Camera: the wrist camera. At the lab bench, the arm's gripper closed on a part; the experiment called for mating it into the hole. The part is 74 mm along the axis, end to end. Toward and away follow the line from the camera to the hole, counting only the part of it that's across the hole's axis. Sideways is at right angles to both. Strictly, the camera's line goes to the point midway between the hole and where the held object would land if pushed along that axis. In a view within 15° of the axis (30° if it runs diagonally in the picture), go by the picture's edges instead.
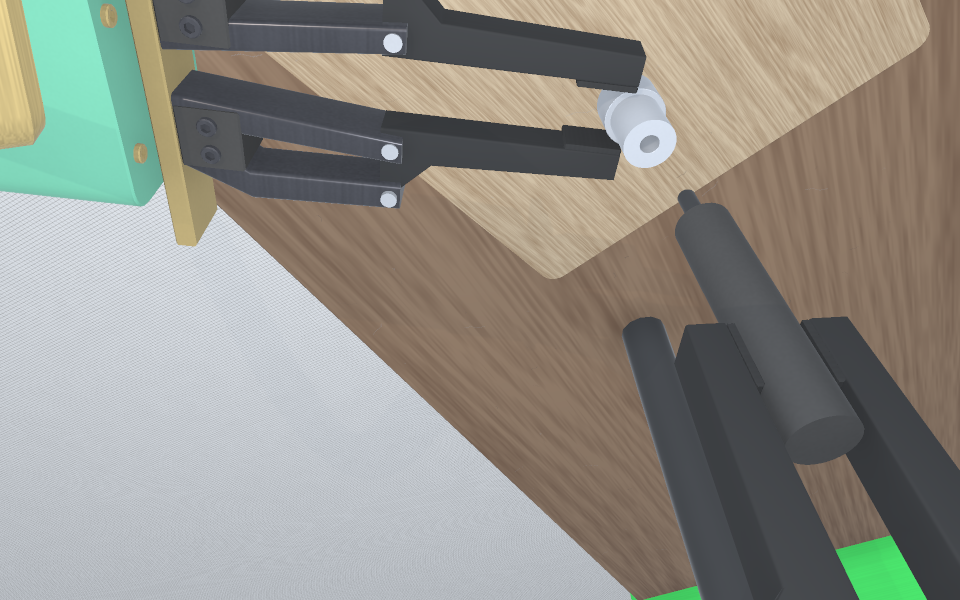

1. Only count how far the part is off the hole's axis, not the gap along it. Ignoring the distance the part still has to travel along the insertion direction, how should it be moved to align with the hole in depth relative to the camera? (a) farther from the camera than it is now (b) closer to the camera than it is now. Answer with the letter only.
b
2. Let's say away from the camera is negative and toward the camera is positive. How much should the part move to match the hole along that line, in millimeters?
+11.1 mm
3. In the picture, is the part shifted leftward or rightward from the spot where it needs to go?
It's shifted rightward.
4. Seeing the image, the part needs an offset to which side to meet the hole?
The left
